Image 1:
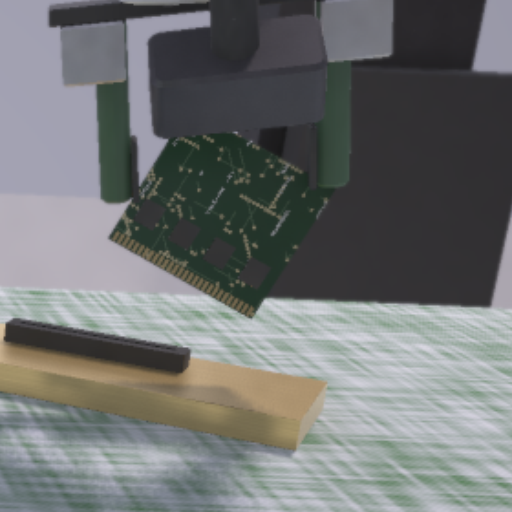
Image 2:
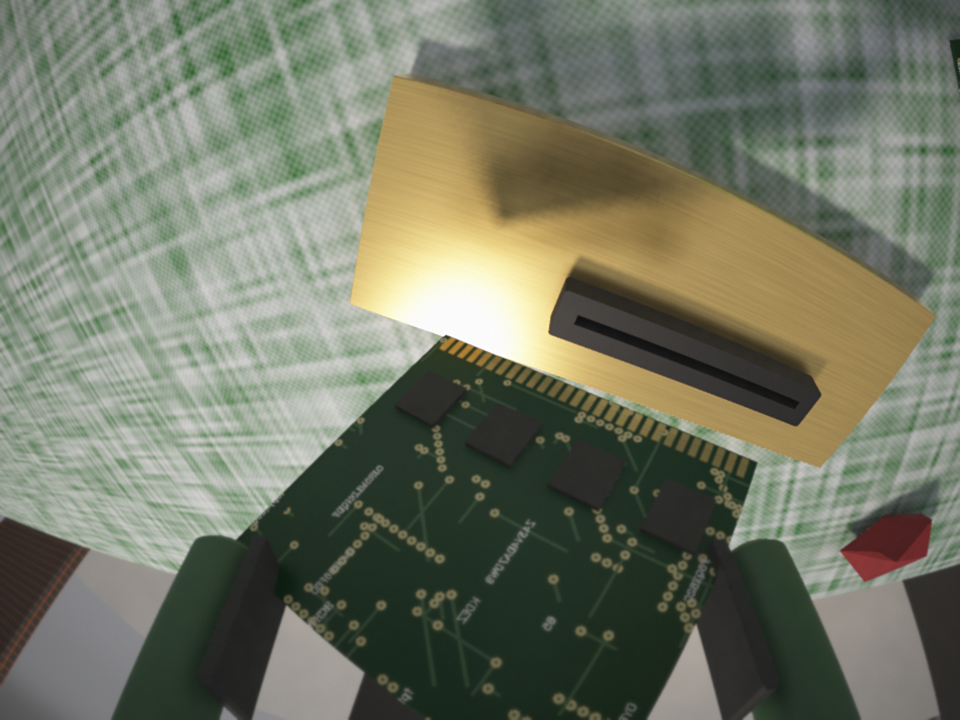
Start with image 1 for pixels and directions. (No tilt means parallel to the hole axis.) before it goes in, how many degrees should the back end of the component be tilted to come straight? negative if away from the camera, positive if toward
+13°
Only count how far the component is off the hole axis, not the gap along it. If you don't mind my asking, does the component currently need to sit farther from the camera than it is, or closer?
farther
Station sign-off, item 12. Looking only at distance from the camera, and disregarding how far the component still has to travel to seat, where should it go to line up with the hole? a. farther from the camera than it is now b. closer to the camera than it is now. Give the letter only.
a
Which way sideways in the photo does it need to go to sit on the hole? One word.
left
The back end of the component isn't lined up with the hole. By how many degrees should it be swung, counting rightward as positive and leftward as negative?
-24°
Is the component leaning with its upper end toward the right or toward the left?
Its upper end is leaning toward the right.
